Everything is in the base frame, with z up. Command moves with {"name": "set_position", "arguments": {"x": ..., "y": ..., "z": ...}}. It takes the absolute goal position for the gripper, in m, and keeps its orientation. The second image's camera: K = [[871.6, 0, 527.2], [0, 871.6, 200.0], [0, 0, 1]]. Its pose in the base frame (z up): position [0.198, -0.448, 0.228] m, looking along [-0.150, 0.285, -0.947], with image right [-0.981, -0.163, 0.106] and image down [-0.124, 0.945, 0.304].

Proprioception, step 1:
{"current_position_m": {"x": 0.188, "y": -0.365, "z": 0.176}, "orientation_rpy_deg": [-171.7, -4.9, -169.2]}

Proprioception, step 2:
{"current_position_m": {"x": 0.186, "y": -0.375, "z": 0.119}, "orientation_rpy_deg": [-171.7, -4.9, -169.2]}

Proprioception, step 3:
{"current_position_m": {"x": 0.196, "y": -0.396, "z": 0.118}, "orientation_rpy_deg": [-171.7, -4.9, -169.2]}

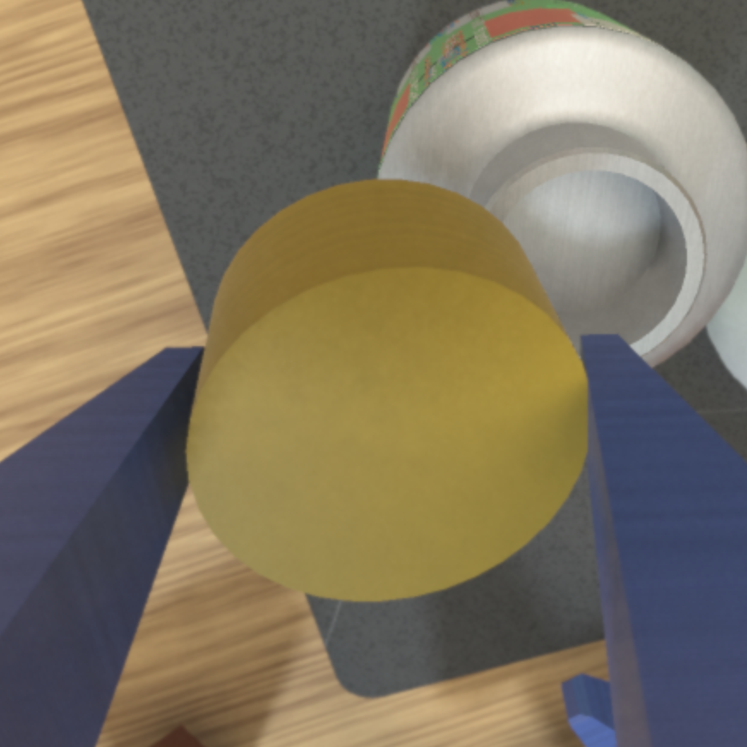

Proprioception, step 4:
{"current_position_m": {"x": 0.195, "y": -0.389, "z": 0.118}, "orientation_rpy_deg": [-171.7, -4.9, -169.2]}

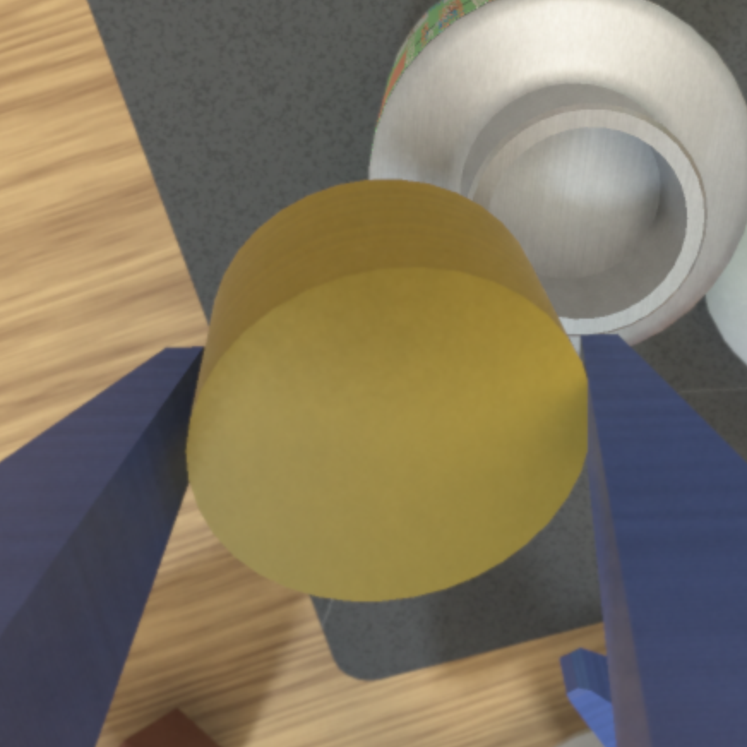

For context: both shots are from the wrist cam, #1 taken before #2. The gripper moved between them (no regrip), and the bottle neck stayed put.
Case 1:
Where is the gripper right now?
{"x": 0.195, "y": -0.389, "z": 0.118}
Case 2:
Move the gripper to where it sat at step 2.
{"name": "set_position", "arguments": {"x": 0.186, "y": -0.375, "z": 0.119}}
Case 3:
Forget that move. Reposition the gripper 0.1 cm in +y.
{"name": "set_position", "arguments": {"x": 0.195, "y": -0.388, "z": 0.118}}
